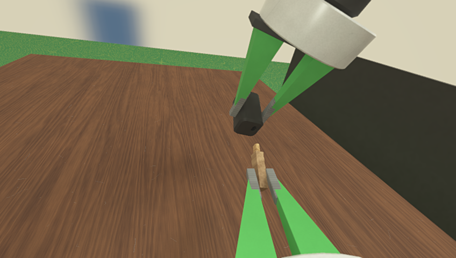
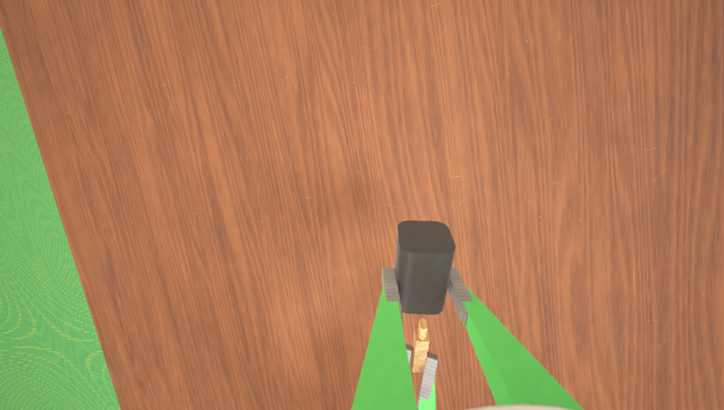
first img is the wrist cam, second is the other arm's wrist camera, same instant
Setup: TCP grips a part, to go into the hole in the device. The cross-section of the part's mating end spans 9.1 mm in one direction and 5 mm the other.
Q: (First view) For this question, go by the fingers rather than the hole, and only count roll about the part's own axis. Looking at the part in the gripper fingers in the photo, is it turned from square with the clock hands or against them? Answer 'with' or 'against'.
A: with
